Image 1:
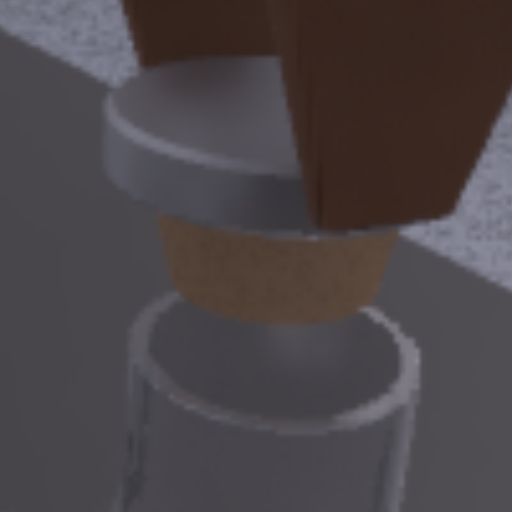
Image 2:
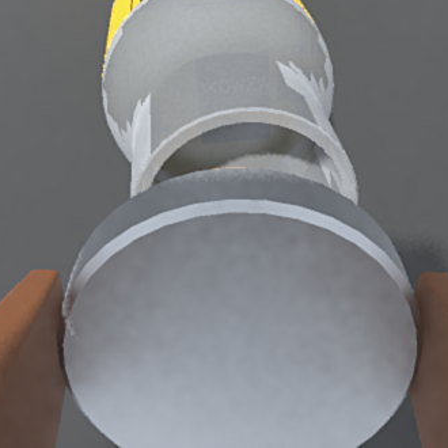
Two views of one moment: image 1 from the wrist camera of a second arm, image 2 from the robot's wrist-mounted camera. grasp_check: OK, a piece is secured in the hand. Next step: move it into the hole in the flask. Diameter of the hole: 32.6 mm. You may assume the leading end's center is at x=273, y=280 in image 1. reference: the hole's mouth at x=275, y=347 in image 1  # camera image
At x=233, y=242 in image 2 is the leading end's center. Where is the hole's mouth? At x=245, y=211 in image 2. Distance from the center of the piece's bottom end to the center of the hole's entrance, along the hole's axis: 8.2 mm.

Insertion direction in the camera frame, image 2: [-0.07, -0.40, 0.91]
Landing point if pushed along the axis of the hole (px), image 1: x=267, y=335
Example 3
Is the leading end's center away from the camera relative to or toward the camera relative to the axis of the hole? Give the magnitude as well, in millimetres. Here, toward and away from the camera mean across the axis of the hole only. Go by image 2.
Toward, 0.8 mm
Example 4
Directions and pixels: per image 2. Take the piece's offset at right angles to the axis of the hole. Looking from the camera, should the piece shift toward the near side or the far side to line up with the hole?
Far side
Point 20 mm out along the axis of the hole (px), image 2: x=264, y=296
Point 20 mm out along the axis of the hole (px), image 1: x=291, y=206
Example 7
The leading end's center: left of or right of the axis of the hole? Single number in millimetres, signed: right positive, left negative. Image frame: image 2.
-2.8
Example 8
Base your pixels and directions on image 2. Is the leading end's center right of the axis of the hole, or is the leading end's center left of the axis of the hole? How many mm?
Left, 2.8 mm
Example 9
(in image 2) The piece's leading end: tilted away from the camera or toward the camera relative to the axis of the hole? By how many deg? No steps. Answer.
Away, 1 degree
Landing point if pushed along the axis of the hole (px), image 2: x=228, y=211
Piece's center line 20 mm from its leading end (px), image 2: x=238, y=339
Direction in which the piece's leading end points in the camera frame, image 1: [-0.05, 0.94, 0.34]
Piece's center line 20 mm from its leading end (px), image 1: x=284, y=131
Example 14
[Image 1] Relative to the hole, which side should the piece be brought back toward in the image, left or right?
Right
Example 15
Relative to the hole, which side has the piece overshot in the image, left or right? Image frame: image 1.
Left
